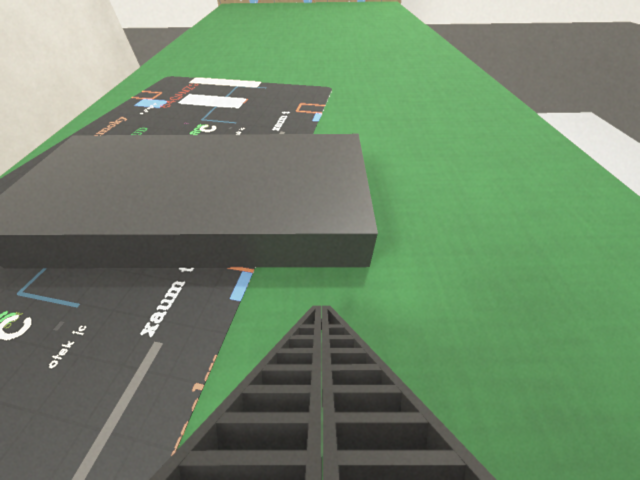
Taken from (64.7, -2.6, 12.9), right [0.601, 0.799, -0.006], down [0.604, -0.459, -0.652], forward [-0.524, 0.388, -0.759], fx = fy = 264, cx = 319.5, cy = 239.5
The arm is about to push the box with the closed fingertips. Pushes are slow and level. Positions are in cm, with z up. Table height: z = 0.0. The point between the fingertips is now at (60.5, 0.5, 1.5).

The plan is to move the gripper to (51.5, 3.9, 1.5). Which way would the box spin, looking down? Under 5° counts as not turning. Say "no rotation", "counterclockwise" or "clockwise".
counterclockwise

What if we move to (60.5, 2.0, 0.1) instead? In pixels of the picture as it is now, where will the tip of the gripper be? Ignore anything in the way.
(344, 311)

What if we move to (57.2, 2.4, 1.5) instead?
(312, 250)

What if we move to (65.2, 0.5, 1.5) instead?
(400, 413)
